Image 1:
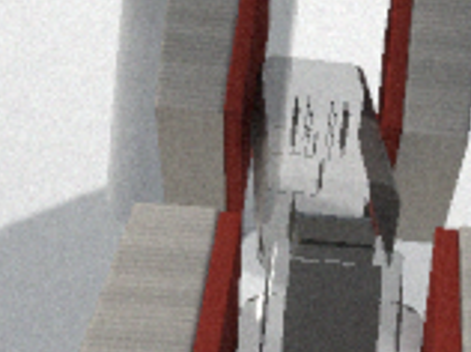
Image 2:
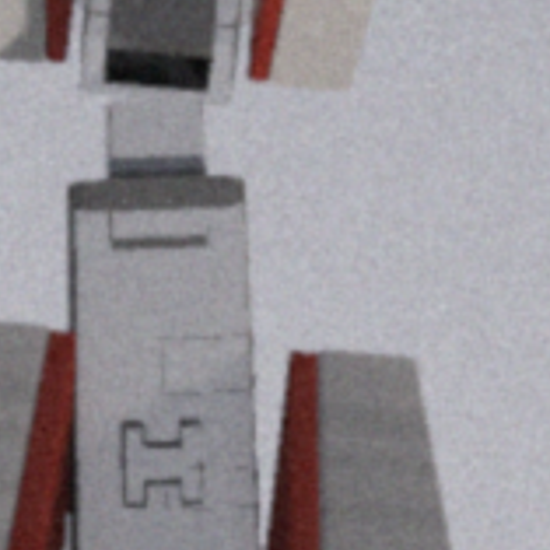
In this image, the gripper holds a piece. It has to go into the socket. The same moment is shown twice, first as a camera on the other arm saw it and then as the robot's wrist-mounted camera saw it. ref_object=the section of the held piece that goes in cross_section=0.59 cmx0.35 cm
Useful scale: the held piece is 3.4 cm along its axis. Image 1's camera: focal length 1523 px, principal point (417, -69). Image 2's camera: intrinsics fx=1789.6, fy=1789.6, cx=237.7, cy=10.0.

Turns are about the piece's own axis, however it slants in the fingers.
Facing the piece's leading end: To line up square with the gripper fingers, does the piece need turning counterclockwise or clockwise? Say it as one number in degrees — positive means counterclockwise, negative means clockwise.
+2
